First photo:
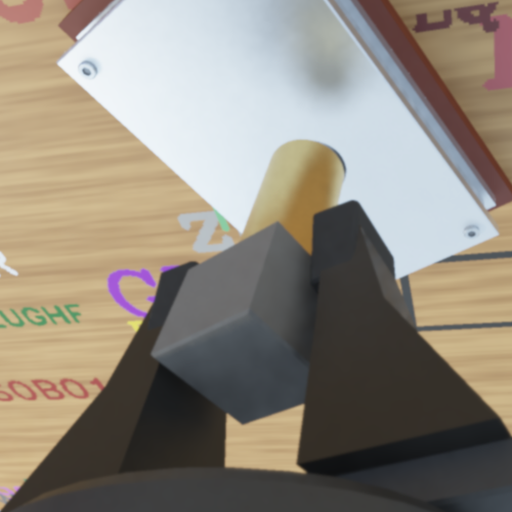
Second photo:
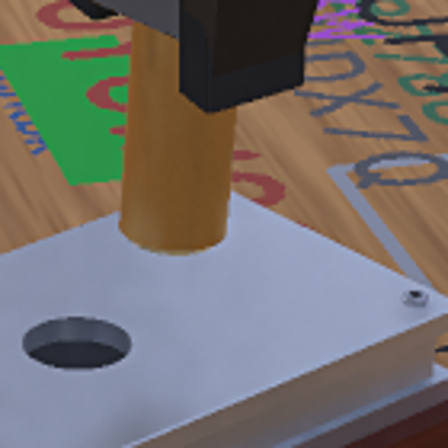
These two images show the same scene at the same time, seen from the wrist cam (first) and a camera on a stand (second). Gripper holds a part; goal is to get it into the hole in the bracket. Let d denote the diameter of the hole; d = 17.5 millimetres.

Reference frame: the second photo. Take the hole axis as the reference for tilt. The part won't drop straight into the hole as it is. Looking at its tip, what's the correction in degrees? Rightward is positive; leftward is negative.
+2°

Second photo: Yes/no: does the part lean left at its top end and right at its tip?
no

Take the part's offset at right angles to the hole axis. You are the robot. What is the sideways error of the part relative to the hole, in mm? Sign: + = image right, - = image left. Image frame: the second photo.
+14.4 mm

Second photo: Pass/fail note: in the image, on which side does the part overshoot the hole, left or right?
Right

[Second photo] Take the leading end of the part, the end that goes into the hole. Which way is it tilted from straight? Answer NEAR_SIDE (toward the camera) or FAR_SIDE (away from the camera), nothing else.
NEAR_SIDE
